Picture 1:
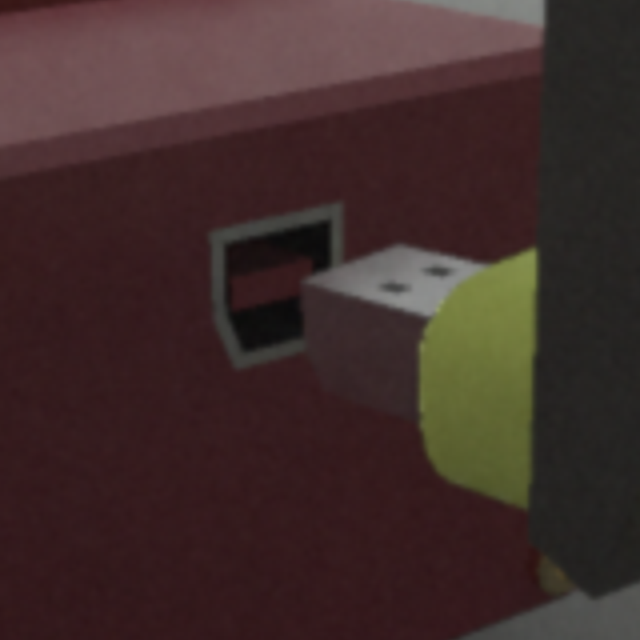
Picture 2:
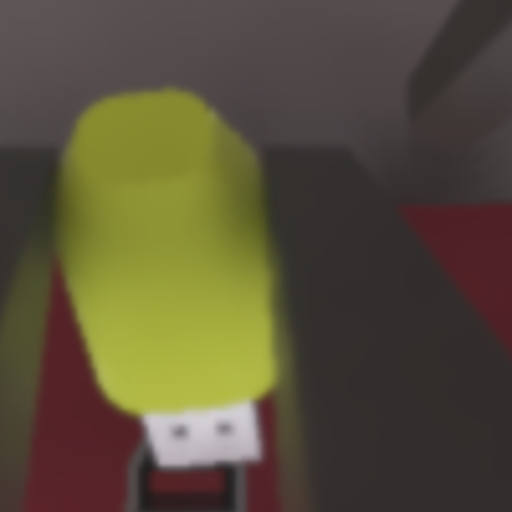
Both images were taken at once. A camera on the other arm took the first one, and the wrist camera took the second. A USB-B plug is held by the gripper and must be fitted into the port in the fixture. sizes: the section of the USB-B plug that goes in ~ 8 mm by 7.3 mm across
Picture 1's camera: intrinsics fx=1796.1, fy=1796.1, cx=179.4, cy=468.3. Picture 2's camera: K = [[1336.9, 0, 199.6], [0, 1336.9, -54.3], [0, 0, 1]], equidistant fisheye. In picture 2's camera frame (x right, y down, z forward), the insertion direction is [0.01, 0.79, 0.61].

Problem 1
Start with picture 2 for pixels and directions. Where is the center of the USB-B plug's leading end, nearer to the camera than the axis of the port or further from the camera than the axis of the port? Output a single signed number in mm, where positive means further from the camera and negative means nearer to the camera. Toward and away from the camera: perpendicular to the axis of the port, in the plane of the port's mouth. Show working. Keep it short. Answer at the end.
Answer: Picture 2: tip at [207, 425], port at [186, 476]
Picture 1: tip at [351, 320], port at [278, 288]
Let g be the gap along the axis, d the offset away from picture 2's camera, and s the offset to the right in picture 2
s ≈ 1.9 mm
In picture 2 it looks 4.1 mm out along the axis: 0.5 g + 0.87 d - 0.01 s = 4.1
In picture 1 it looks 0.1 mm across the axis (down is positive): 0.85 d + 0.52 s = 0.1
Solving: g = 10.1 mm, d = -1.0 mm
Answer: -1.0

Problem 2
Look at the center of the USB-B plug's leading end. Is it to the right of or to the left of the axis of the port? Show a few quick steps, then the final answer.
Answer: Tip at [207, 425], port at [186, 476]
Gap along the axis ≈ 10.3 mm
Pushed straight in, it lands at [208, 486]
Its miss has a component of 21.8 px to the right
Scale that way ≈ 11.45 px/mm
Offset = 21.8 / 11.45 = 1.9 mm
Answer: Right

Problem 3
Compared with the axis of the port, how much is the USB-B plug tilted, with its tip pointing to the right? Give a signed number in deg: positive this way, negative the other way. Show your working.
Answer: Tip at [207, 425]
30 mm back along its center line: [155, 195]
If it were straight, that would be at [204, 179]
The difference has a component of 49.0 px to the left
At about 15.54 px/mm, that's 49.0 / 15.54 = 3.2 mm
Its back end leans asin(3.2 / 30) = 6° that way, so its tip points to the right
Answer: 6

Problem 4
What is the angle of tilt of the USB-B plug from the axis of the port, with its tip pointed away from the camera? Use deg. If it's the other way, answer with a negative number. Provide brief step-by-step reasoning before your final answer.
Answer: Tip at [207, 425]
30 mm back along its center line: [155, 195]
If it were straight, that would be at [204, 179]
The difference has a component of 12.6 px nearer to the camera
At about 11.48 px/mm, that's 12.6 / 11.48 = 1.1 mm
Its back end leans asin(1.1 / 30) = 2° that way, so its tip points further from the camera
Answer: 2
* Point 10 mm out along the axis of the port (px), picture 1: [373, 328]
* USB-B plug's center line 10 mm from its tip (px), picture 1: [474, 355]
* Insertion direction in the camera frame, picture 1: [-0.54, -0.32, 0.78]
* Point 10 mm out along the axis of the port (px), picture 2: [184, 416]
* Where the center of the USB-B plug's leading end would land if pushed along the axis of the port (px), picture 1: [254, 278]

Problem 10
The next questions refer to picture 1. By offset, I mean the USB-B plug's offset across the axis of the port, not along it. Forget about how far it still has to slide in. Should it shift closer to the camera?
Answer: No
